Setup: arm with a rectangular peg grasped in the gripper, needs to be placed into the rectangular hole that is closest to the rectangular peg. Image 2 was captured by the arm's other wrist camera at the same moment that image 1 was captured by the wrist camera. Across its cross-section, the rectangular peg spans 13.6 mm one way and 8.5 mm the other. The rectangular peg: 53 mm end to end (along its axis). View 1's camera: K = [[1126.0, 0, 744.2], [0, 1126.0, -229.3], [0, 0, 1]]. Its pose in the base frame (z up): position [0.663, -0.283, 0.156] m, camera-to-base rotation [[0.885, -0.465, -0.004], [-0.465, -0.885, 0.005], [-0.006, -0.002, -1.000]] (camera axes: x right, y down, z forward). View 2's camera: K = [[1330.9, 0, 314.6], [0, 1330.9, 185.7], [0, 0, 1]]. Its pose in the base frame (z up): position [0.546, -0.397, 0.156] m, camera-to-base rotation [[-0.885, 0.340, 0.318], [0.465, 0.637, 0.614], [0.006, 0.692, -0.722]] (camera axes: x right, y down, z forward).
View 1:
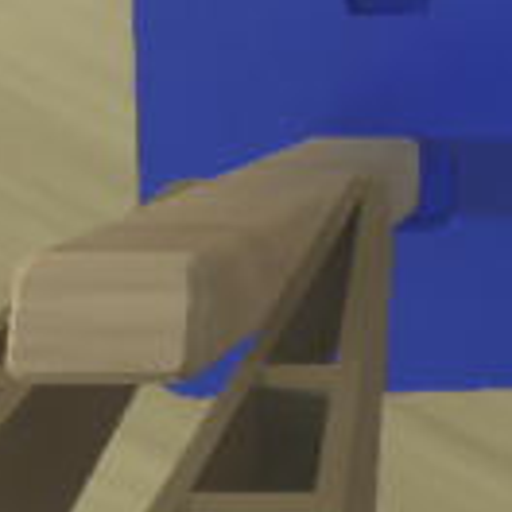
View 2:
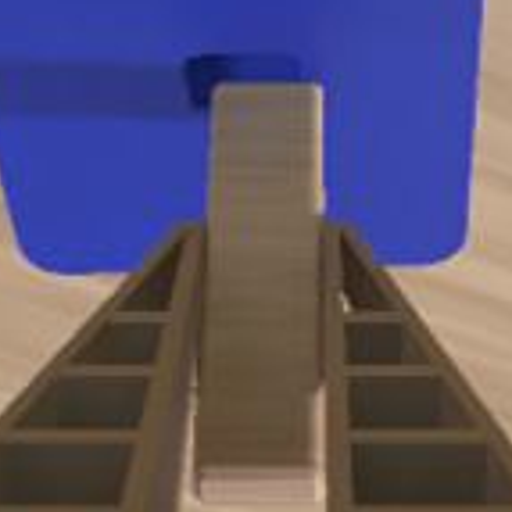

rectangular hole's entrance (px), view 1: [393, 190]
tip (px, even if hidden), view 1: [361, 174]
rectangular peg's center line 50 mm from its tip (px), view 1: [127, 306]
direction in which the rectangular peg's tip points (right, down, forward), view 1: [0.00, 0.16, 0.99]
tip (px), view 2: [268, 99]
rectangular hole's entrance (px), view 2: [241, 83]
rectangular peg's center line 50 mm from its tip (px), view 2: [259, 463]
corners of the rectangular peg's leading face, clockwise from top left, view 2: [221, 82], [314, 82], [315, 116], [224, 116]
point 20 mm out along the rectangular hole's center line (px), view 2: [235, 193]
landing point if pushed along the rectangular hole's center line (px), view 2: [269, 96]
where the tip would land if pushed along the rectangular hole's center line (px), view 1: [364, 172]

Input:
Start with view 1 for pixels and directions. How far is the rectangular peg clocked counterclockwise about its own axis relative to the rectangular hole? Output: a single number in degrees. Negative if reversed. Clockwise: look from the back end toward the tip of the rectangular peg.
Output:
-2

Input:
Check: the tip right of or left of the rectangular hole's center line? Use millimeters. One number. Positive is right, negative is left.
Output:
-3.5

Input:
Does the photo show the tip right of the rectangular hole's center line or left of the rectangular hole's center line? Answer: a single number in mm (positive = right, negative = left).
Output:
-3.5

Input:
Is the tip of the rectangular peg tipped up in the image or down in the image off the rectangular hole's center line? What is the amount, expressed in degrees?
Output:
down, 9°

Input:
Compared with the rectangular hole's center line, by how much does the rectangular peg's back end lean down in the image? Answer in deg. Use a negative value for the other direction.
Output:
-9

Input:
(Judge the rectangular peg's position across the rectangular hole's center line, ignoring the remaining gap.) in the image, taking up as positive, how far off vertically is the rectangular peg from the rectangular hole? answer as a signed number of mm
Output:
+2.1 mm

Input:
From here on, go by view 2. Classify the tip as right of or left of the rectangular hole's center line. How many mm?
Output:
right, 3.6 mm

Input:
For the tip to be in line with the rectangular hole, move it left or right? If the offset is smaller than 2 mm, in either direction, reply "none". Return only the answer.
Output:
left
